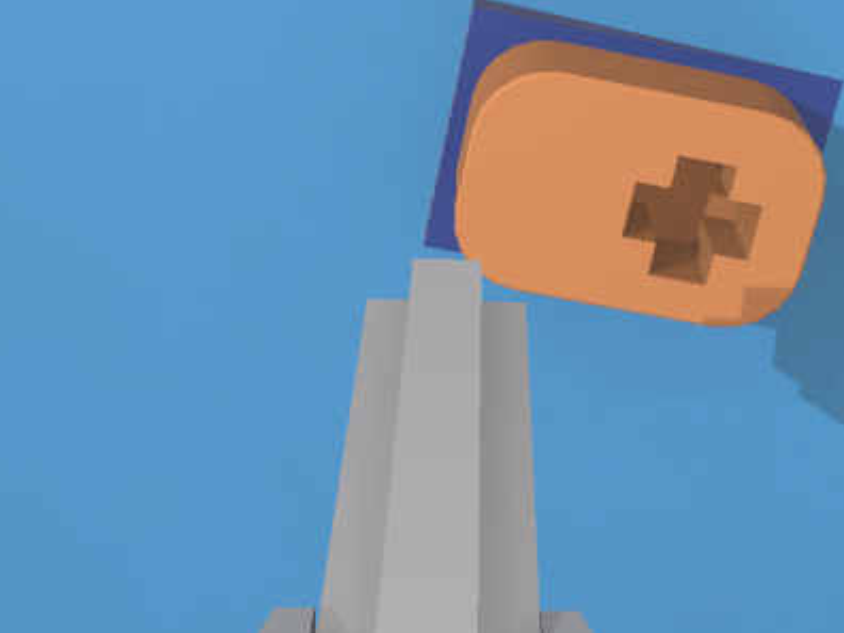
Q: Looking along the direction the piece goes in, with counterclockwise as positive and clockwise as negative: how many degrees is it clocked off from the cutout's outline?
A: 10°
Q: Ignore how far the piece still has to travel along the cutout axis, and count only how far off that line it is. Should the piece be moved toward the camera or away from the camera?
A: away from the camera
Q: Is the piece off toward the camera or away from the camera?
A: toward the camera
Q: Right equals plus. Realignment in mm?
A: 34.3 mm
